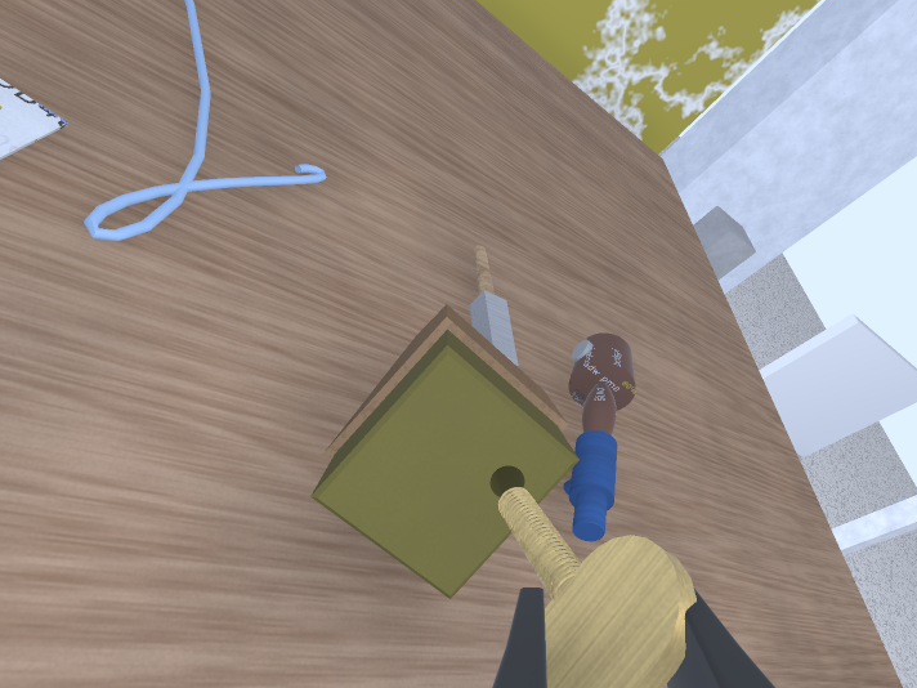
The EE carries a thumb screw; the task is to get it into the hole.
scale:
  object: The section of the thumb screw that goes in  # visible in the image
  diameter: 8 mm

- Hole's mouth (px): (507, 482)
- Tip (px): (514, 501)
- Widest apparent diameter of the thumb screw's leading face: 35 px
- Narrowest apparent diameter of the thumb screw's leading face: 28 px
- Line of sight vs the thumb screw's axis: 36°
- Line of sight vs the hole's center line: 23°
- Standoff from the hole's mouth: 8.1 mm
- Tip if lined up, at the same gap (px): (511, 495)
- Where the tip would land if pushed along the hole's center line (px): (510, 487)

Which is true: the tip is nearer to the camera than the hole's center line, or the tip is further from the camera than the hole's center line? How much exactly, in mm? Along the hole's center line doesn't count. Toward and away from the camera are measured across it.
1.6 mm further

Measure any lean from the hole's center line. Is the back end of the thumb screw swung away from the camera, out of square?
Yes

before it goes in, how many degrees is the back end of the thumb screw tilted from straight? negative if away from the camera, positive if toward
-10°

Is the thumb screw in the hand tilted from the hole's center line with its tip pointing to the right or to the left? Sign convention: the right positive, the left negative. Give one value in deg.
-11
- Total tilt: 15°
